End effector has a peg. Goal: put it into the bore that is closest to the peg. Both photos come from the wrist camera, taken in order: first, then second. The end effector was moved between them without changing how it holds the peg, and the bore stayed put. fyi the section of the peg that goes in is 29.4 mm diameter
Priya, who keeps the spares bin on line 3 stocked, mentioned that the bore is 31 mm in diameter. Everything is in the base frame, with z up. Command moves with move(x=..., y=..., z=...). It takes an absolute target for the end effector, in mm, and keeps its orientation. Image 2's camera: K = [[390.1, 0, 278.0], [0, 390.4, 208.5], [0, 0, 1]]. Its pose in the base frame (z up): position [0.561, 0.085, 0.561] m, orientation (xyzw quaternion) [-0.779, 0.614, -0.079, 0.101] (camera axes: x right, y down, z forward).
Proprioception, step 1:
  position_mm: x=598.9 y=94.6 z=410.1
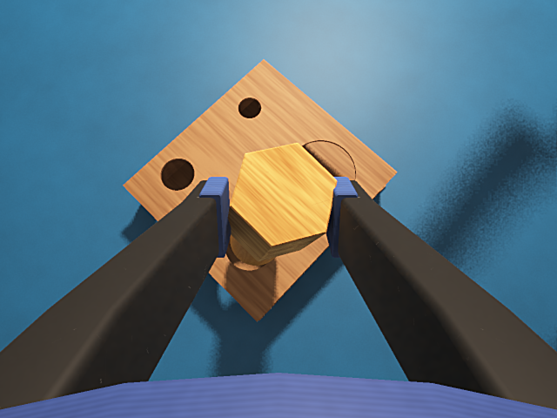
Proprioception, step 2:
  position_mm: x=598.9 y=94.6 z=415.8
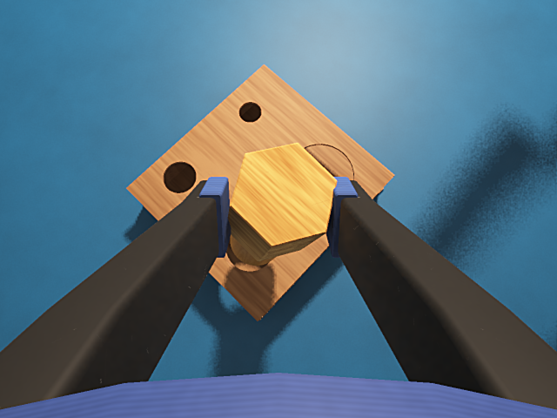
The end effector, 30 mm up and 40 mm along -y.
move(x=598.9, y=54.6, z=445.8)
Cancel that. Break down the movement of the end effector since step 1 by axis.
x=0.0 y=0.0 z=5.7
